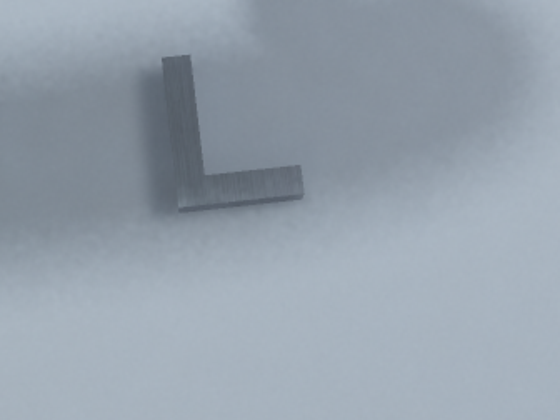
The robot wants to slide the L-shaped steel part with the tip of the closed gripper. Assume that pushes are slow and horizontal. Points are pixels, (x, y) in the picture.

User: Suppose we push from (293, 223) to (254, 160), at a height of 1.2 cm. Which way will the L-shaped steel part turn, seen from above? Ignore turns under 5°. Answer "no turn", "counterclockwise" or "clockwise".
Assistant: counterclockwise
